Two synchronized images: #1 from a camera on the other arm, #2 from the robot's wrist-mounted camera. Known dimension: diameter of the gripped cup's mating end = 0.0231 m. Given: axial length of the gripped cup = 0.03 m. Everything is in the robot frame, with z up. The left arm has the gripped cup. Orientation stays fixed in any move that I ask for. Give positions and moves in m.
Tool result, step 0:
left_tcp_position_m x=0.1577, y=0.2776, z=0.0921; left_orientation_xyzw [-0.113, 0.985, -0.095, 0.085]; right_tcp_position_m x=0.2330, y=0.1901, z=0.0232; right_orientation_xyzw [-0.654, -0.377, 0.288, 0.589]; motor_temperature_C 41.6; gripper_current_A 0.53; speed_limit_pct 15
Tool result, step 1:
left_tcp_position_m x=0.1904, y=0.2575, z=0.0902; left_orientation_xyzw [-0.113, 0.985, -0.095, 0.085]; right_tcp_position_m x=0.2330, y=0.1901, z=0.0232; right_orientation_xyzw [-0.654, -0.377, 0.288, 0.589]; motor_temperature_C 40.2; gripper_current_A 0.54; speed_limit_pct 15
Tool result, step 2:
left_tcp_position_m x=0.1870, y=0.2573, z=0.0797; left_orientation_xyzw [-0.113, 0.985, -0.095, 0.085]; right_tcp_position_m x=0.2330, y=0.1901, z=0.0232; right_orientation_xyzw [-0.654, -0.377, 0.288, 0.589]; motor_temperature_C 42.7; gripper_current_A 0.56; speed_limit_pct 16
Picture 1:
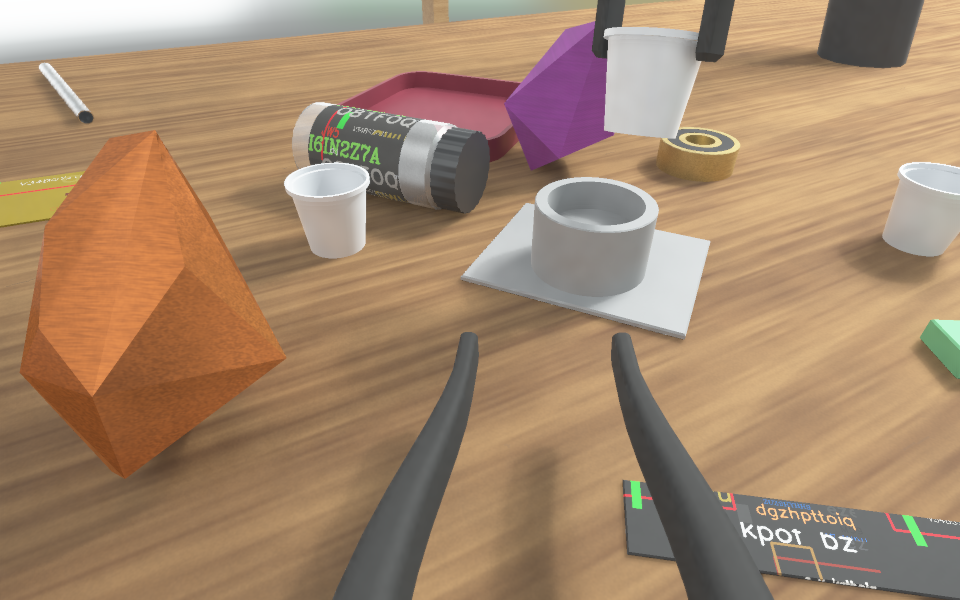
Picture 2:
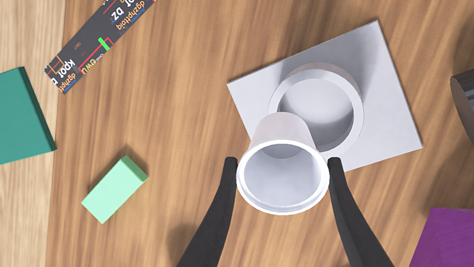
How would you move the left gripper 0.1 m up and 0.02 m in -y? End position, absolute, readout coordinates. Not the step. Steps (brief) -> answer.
Now at x=0.1870, y=0.2573, z=0.0797
Move by x=0.0000, y=-0.0200, z=0.1000
x: 0.1870 + 0.0000 = 0.1870
y: 0.2573 - 0.0200 = 0.2373
z: 0.0797 + 0.1000 = 0.1797
Answer: x=0.1870, y=0.2373, z=0.1797
